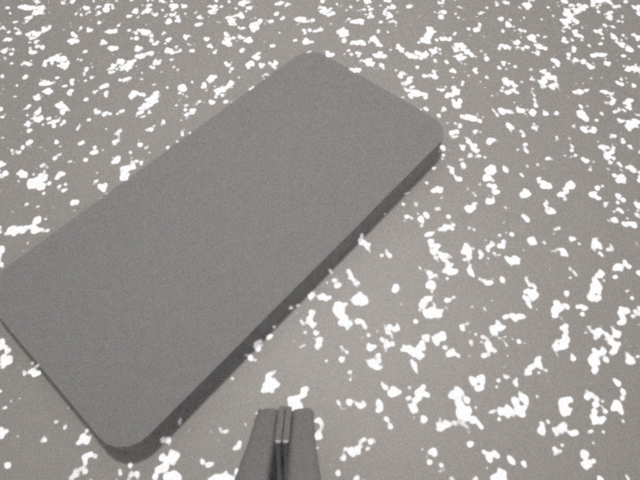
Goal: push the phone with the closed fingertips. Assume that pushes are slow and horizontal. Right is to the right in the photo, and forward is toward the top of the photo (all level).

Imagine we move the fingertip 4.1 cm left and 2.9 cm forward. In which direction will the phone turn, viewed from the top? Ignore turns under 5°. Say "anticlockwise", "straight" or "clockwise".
clockwise

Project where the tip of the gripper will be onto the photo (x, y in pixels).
(158, 326)
